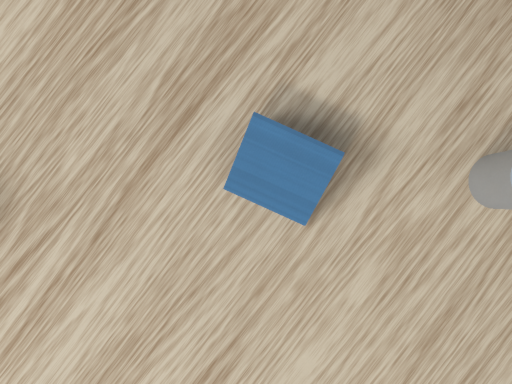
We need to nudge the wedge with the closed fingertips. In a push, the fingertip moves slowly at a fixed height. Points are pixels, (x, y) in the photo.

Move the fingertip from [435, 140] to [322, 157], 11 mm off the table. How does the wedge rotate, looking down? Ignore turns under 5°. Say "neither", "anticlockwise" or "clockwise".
neither

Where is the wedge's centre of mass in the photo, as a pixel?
[284, 162]
